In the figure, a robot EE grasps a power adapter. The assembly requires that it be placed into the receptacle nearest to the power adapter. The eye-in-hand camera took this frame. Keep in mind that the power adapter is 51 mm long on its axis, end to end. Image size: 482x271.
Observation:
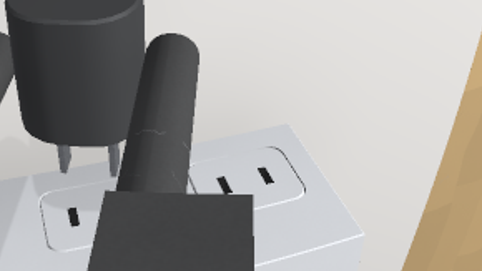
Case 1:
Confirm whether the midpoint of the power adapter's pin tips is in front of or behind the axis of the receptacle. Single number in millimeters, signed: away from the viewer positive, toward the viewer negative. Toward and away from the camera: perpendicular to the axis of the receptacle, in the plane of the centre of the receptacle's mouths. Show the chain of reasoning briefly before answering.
Tip at (90, 167), receptacle at (95, 212)
Gap along the axis ≈ 20.3 mm
Pushed straight in, it lands at (99, 223)
Its miss has a component of 10.8 px toward the viewer
Scale that way ≈ 2.57 px/mm
Offset = 10.8 / 2.57 = 4.2 mm
Answer: -4.2

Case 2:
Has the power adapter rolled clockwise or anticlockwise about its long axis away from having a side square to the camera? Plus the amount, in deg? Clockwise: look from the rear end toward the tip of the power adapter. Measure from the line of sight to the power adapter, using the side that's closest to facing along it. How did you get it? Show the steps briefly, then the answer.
Across its tip, its midline runs from (63, 165) to (118, 169)
Square to the camera, that would run from (62, 170) to (118, 165)
So it's rolled about 14° clockwise
Answer: clockwise, 14 degrees

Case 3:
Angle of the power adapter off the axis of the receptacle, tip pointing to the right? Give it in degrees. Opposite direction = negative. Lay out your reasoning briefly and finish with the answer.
Tip at (90, 167)
30 mm back along its center line: (81, 70)
If it were straight, that would be at (76, 69)
The difference has a component of 3.9 px to the right
At about 4.37 px/mm, that's 3.9 / 4.37 = 0.9 mm
Its rear end leans asin(0.9 / 30) = 2° that way, so its tip points to the left
Answer: -2

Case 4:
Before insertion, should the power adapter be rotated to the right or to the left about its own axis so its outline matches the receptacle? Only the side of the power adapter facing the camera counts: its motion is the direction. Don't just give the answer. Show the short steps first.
Across its tip, its midline runs from (63, 165) to (118, 169)
Matched to the receptacle, that would run from (63, 172) to (118, 163)
So it's rolled about 20° to the left
Answer: right

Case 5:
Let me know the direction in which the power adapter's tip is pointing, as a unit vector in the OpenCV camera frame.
[-0.03, 0.87, 0.49]

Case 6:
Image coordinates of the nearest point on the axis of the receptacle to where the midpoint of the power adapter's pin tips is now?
(87, 157)

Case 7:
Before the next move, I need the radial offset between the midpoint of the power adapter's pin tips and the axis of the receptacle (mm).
4.2 mm
